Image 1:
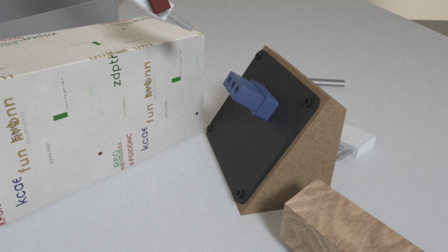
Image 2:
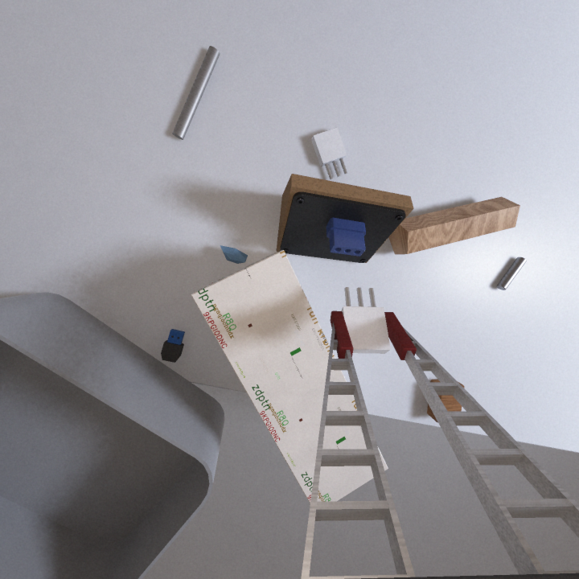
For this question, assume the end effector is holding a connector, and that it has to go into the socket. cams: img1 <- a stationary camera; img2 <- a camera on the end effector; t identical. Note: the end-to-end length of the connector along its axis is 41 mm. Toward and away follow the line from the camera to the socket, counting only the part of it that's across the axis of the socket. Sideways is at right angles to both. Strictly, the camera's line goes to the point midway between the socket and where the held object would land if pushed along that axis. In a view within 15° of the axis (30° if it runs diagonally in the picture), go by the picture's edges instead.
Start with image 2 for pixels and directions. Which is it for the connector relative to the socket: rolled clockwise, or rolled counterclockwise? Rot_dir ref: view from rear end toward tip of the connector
Counterclockwise
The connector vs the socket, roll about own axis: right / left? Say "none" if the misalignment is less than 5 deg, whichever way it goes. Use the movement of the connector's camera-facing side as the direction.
Left
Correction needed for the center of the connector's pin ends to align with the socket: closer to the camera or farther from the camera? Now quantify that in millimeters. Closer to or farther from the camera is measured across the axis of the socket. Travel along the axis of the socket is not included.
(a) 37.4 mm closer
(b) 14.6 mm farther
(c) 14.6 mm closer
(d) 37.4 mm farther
b
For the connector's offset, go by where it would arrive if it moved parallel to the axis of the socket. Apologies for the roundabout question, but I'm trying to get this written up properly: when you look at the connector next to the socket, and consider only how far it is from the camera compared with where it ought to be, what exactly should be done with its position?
Move it farther from the camera
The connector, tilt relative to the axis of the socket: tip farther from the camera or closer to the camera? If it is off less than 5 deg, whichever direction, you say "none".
none
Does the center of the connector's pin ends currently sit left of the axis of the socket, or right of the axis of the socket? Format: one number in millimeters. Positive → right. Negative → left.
5.1
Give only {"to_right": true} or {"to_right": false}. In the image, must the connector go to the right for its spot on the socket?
{"to_right": false}
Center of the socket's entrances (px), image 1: (232, 84)
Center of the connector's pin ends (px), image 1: (188, 27)
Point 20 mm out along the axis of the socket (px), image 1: (204, 69)
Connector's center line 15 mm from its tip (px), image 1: (164, 11)
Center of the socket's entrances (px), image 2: (347, 251)
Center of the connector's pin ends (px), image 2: (358, 288)
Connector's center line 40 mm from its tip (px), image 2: (366, 349)
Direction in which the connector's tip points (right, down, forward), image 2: [0.01, -0.87, 0.49]
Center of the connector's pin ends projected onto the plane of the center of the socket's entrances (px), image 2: (353, 239)
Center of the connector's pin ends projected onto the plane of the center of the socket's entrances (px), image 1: (245, 62)
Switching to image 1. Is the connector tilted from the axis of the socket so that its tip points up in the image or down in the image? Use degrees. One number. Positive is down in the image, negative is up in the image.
3
